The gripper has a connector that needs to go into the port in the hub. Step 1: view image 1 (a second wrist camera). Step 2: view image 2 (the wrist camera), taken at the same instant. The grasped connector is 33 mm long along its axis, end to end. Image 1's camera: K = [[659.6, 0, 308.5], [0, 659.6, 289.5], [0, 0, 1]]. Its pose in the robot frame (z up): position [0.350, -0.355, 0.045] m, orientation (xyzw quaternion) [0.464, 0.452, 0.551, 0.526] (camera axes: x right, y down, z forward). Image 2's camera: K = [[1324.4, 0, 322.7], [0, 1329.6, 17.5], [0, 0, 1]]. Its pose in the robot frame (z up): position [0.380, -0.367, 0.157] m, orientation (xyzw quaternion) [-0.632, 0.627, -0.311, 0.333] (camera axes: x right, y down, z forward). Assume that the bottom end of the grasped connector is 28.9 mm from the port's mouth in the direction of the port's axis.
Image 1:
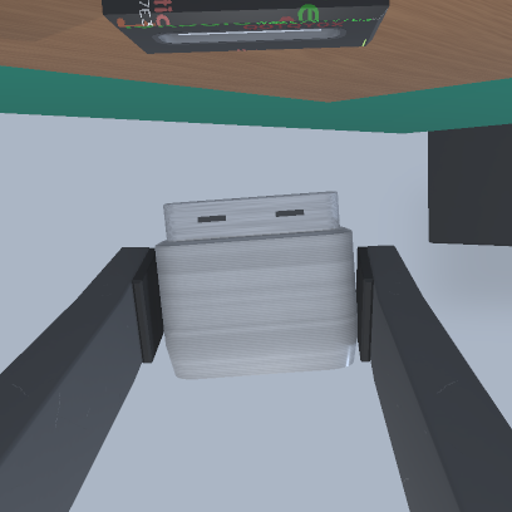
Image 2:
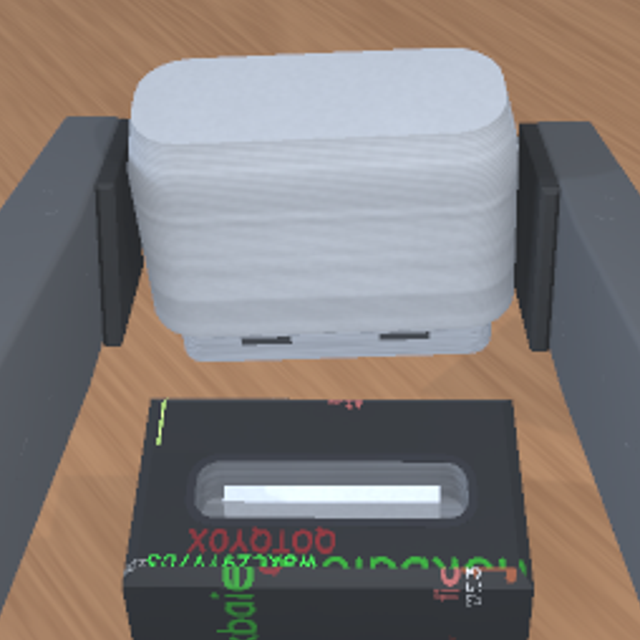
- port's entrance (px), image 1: x=250, y=36
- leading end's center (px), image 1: x=250, y=197
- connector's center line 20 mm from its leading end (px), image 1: x=259, y=302
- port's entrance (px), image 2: x=331, y=489
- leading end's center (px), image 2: x=337, y=331
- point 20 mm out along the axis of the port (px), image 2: x=327, y=380
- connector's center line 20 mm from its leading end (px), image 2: x=326, y=193
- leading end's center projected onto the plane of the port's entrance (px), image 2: x=341, y=495
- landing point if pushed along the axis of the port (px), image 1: x=242, y=35
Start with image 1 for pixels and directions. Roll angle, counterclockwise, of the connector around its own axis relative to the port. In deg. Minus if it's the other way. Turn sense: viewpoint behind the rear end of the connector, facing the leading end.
1
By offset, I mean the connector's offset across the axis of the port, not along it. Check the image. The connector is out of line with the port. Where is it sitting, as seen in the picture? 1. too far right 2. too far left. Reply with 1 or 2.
2
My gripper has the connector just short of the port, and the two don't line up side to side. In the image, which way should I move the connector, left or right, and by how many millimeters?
Right, 1.3 mm
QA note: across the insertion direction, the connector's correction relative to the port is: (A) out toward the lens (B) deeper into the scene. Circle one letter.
B
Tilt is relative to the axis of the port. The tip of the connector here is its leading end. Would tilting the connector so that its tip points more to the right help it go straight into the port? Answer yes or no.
yes
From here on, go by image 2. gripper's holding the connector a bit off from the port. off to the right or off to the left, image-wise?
to the right
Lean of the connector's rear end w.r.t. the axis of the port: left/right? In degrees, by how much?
2° left
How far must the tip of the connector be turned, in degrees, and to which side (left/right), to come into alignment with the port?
2 degrees, left
